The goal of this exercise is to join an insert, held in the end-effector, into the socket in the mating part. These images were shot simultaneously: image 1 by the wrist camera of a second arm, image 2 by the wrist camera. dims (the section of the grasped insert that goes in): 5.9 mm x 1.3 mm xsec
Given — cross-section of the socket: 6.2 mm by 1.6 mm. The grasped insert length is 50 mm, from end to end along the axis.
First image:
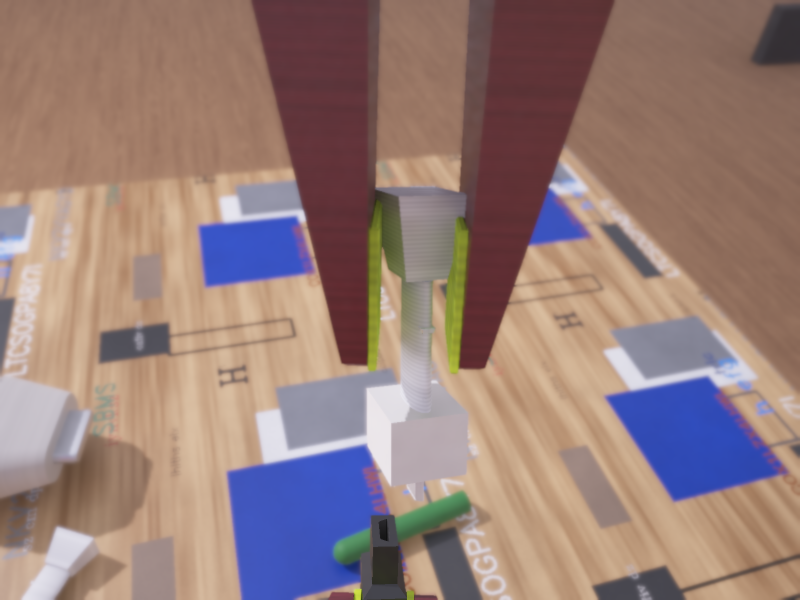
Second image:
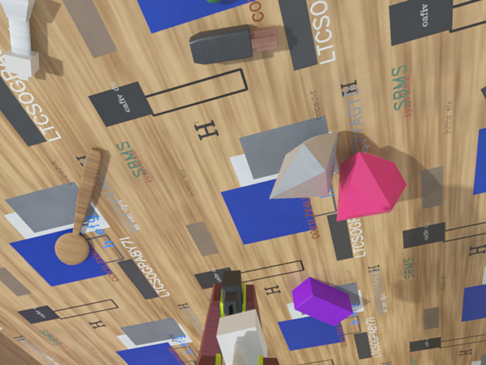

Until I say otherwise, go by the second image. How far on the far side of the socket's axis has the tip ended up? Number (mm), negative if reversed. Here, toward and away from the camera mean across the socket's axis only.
-0.5

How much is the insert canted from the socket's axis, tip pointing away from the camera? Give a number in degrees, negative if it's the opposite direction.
1

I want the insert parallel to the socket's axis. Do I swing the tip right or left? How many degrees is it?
Left, 2 deg

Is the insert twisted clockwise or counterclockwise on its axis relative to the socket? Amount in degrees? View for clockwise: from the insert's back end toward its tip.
Counterclockwise, 12 deg

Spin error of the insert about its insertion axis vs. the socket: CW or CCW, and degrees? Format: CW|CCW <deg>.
CCW 12

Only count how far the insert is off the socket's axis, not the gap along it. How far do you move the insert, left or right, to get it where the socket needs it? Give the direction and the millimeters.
4.8 mm left

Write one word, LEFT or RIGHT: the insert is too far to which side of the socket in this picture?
RIGHT

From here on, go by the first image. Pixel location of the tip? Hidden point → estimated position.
(414, 493)

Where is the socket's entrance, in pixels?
(384, 530)

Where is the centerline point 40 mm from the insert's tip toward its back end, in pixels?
(416, 254)

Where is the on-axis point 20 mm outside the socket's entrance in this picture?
(387, 420)

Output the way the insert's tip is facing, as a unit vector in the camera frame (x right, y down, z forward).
[0.00, 0.97, 0.25]

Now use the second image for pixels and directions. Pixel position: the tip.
(244, 322)

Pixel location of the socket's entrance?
(231, 312)

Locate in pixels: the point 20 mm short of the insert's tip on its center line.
(241, 358)

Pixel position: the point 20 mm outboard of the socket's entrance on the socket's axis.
(228, 346)

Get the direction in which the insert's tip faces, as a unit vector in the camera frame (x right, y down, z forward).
[0.04, -0.20, 0.98]

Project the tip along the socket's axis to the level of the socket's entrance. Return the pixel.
(244, 311)

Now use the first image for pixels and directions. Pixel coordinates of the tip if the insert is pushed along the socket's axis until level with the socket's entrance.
(412, 529)

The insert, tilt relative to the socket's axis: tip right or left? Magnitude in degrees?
Right, 2 deg
